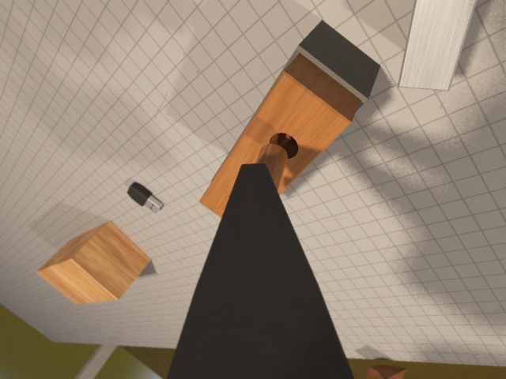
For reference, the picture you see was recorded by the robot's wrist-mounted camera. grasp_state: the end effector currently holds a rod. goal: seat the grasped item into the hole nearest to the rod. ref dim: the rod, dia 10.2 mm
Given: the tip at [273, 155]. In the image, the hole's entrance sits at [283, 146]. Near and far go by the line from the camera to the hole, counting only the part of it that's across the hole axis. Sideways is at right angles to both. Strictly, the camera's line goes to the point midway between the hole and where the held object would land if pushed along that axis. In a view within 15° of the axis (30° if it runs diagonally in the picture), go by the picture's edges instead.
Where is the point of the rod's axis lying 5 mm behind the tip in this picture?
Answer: [270, 164]
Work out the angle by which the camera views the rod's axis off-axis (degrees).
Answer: 43 degrees
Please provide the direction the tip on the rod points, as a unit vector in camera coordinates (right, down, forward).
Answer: [0.26, -0.71, 0.65]
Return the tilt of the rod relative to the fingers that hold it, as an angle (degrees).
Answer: 18 degrees
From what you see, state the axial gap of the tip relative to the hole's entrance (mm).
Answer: 7.6 mm
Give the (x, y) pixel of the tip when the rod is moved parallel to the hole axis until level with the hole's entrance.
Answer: [280, 143]
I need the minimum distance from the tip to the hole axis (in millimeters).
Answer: 1.4 mm
